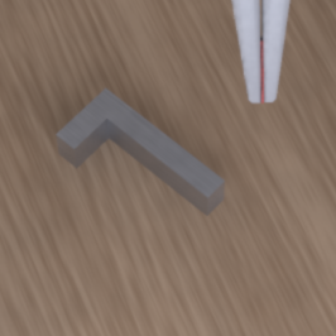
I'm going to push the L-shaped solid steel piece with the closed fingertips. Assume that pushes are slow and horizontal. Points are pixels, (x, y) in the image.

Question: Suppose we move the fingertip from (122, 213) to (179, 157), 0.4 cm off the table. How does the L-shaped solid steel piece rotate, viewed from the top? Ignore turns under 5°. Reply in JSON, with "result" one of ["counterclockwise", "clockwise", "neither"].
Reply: {"result": "counterclockwise"}
